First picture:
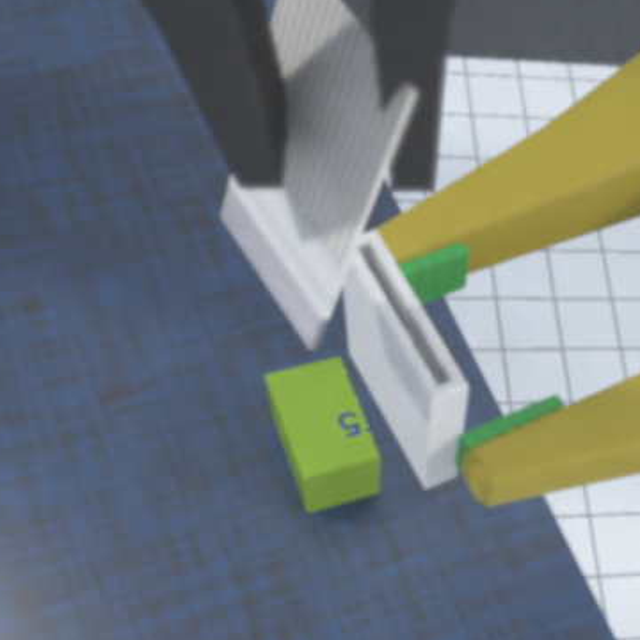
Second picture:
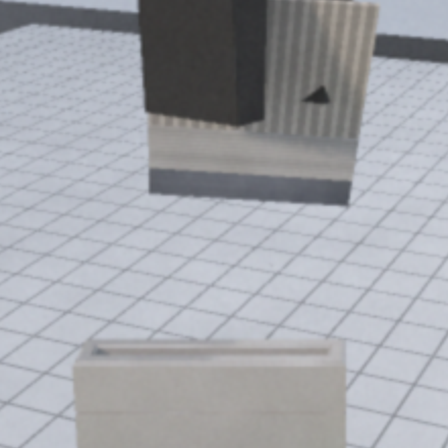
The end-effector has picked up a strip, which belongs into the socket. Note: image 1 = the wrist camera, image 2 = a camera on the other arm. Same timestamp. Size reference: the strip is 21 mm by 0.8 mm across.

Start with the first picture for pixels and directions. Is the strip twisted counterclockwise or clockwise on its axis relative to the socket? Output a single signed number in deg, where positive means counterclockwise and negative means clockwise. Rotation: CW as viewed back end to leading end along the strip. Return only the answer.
2
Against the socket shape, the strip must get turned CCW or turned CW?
CW
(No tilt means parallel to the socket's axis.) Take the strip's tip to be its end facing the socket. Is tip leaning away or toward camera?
toward
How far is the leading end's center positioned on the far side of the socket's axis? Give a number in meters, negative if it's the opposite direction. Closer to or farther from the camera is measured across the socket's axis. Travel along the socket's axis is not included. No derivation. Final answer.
-0.0029
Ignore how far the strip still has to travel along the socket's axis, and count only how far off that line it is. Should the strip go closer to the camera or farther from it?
Farther
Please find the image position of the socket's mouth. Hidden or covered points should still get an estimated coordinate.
[402, 310]
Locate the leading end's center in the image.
[267, 281]
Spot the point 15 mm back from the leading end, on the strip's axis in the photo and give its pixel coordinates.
[309, 149]
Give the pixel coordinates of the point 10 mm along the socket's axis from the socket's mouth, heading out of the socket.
[402, 252]
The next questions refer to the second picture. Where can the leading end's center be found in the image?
[249, 197]
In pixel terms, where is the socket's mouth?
[212, 349]
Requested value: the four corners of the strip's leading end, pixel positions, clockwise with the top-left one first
[150, 188], [347, 200], [347, 206], [149, 194]
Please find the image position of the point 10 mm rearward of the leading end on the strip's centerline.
[254, 130]
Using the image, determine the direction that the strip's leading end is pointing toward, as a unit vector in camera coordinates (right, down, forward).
[-0.11, 0.75, 0.65]
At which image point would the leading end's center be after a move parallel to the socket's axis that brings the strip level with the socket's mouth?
[251, 284]
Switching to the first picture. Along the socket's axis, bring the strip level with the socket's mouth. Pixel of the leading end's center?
[279, 337]
